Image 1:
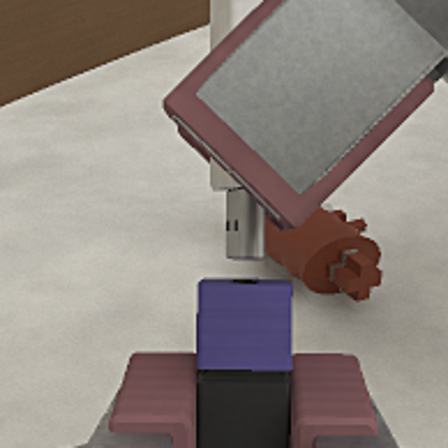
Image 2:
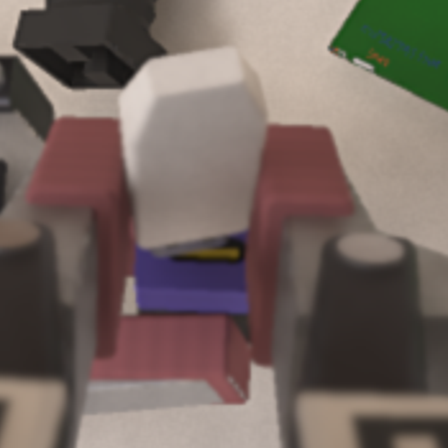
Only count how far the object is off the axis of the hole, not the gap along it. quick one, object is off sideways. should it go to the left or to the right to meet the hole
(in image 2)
to the right
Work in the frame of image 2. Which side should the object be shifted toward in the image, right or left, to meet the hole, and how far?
Right, 1.9 mm
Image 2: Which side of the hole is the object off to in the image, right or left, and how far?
Left, 1.9 mm
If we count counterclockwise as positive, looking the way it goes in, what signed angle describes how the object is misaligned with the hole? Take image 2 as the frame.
13°
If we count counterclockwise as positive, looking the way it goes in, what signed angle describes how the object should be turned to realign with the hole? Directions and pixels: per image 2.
-13°
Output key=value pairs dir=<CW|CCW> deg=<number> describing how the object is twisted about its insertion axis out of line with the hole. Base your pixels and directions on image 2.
dir=CCW deg=13
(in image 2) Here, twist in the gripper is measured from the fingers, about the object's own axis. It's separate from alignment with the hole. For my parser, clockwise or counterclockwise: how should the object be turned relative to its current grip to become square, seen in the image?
clockwise
